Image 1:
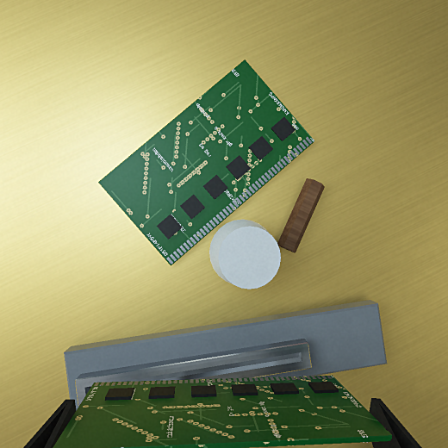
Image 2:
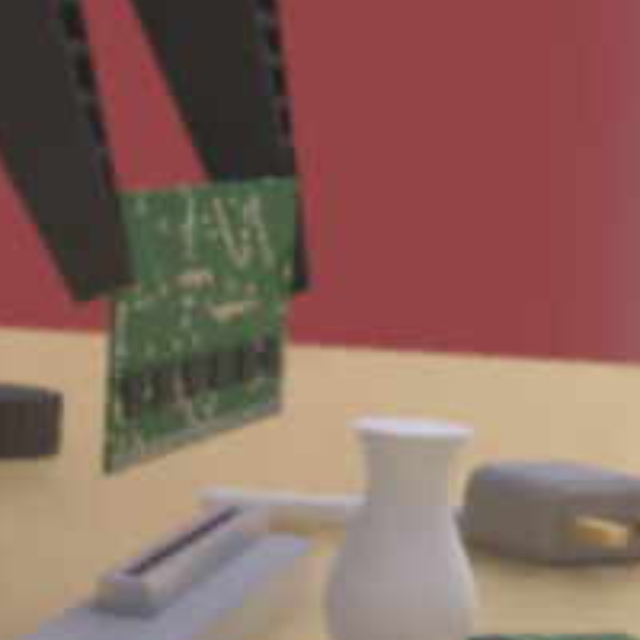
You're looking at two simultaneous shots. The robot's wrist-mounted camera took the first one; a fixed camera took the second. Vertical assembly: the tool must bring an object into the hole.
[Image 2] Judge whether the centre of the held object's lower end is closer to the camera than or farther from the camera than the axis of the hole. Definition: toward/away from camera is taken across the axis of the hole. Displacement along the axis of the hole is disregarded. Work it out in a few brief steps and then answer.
Image 2: leading end at (200, 441), hole at (190, 537)
Image 1: leading end at (216, 380), hole at (195, 374)
Let g be the gap along the axis, d the offset away from image 2's camera, and s the offset to the right in image 2
s ≈ 0.7 mm
In image 2 it looks 19.2 mm out along the axis: 0.98 g + 0.17 d = 19.2
In image 1 it looks 8.2 mm across the axis (right is positive): -0.89 d - 0.45 s = 8.2
Solving: g = 21.3 mm, d = -9.6 mm
So: closer

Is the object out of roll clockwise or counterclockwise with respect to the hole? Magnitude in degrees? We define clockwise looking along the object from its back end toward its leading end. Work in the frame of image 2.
8 degrees clockwise

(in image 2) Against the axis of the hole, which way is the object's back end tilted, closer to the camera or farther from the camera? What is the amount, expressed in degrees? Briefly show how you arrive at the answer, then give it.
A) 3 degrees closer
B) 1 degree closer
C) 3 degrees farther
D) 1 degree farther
If it were straight, the object would be seen about 83° from end-on
It's seen about 80° from end-on
Its back end leans 83 - 80 = 3° closer to the camera, so its leading end points farther from the camera
So: A

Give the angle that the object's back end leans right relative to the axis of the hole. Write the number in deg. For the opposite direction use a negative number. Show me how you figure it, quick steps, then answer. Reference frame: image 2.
Leading end at (200, 441)
50 mm back along its center line: (215, 189)
If it were straight, that would be at (217, 188)
The difference has a component of 2.4 px left
At about 5.12 px/mm, that's 2.4 / 5.12 = 0.5 mm
Its back end leans asin(0.5 / 50) = 1° that way, so its leading end points right
So: -1
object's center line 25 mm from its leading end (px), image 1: (221, 407)
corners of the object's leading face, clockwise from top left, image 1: (100, 382), (326, 375), (326, 379), (100, 386)
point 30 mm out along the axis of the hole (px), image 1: (192, 401)
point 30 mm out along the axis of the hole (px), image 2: (200, 392)
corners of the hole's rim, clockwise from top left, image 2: (119, 574), (232, 505), (248, 507), (139, 577)
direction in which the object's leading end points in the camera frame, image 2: [-0.05, 0.98, 0.19]
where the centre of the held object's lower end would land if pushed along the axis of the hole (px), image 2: (193, 546)
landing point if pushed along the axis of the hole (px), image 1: (215, 363)
